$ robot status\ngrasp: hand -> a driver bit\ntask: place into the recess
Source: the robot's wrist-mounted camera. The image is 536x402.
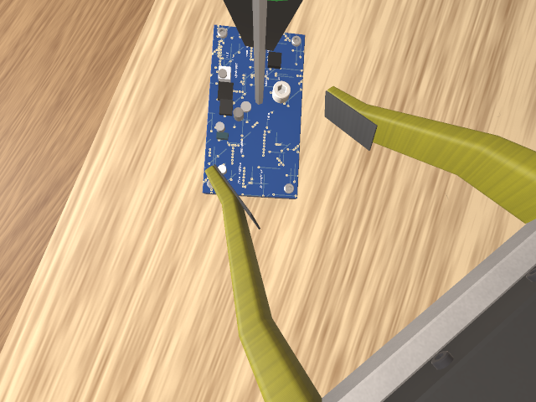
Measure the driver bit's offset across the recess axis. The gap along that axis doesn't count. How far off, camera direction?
11.9 mm too close to the camera.

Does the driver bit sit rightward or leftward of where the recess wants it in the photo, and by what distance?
Leftward, 11.4 mm

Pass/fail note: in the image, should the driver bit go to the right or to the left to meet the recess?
To the right

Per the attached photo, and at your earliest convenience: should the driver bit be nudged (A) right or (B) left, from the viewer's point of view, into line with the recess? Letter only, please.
A

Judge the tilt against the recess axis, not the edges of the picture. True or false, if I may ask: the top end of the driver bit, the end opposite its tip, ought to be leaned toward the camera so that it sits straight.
False

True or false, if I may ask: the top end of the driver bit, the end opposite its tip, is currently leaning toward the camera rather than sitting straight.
True

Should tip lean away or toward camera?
toward
